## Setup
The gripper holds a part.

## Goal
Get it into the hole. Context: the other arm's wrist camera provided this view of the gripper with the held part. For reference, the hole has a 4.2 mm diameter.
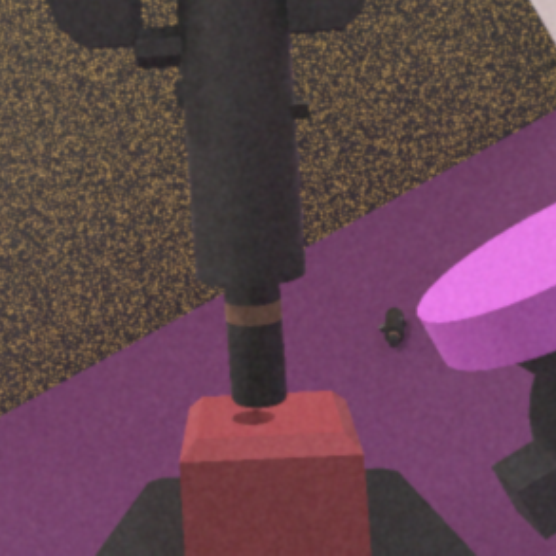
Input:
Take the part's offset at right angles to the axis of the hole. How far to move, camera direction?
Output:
30 mm away from the camera.

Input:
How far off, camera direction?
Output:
30 mm too close to the camera.

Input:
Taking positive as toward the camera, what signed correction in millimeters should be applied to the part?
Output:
-30 mm

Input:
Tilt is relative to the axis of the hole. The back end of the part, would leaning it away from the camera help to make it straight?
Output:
Yes

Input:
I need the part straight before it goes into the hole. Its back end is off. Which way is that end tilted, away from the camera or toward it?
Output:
Toward the camera.
